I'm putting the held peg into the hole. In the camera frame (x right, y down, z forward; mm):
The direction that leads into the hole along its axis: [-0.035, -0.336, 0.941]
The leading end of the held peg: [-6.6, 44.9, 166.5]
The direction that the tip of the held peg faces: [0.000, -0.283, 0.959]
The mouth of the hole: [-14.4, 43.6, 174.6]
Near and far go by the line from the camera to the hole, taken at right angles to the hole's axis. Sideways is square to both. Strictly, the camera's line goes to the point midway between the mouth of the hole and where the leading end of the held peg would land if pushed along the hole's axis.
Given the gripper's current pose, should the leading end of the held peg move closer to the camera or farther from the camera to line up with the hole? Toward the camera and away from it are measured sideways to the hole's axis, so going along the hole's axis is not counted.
Farther
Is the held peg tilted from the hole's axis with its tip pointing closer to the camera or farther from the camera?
Farther
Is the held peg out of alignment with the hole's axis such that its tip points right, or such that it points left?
Right
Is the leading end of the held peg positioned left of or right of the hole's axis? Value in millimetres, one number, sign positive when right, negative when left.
+7
